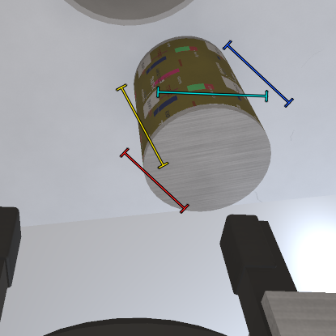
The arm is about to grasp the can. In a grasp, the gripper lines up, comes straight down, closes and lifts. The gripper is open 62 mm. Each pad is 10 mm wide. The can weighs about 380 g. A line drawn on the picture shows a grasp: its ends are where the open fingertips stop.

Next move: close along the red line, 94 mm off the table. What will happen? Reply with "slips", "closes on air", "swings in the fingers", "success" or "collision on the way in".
slips
